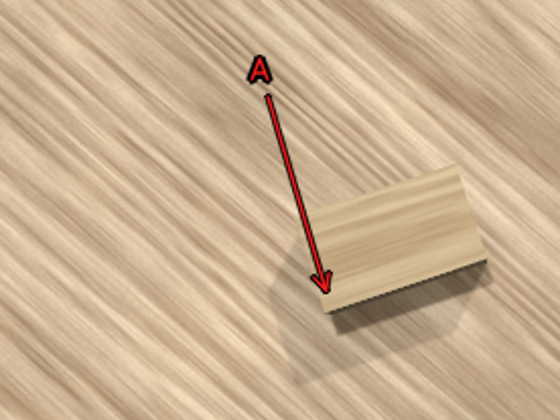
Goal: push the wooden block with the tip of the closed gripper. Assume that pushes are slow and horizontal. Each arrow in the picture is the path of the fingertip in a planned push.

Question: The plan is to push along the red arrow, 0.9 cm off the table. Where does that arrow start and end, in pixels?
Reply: From [267, 96] to [325, 290]

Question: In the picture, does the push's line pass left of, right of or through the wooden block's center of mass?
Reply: Left of it

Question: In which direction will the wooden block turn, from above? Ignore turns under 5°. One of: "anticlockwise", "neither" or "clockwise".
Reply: anticlockwise
